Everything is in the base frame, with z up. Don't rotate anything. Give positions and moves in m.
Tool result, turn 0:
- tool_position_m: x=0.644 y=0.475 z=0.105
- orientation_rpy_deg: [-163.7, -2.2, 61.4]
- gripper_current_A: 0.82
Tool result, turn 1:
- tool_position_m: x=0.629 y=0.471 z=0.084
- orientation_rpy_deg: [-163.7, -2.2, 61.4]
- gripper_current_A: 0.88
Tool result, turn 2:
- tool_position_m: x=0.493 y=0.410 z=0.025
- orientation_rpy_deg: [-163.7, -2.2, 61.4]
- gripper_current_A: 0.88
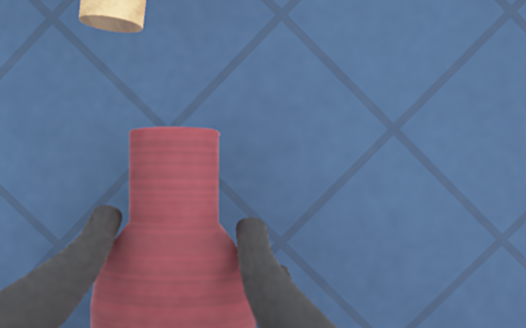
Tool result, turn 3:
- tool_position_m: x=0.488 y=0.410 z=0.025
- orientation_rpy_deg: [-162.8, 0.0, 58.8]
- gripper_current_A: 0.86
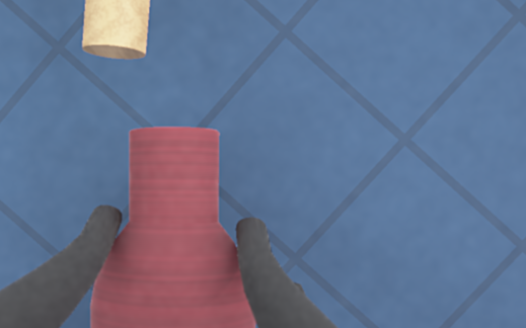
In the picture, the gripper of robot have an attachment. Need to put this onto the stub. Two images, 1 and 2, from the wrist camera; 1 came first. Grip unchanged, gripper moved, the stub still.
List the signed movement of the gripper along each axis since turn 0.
x=-0.156 y=-0.065 z=-0.080
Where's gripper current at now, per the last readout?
0.86 A
